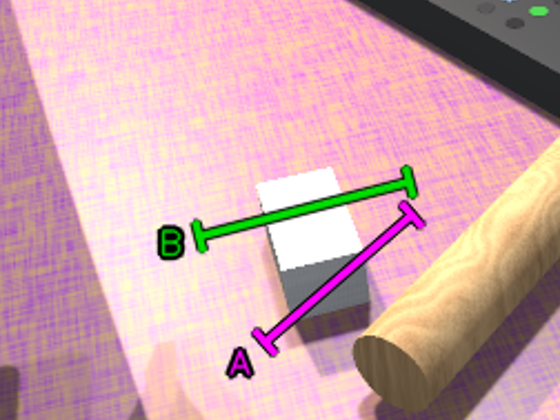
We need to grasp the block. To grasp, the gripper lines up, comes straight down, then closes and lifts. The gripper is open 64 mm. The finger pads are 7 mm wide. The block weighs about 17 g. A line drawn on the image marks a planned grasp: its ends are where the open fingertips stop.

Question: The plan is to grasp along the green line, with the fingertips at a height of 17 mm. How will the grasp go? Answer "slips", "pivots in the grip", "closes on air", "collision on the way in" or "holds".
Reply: holds
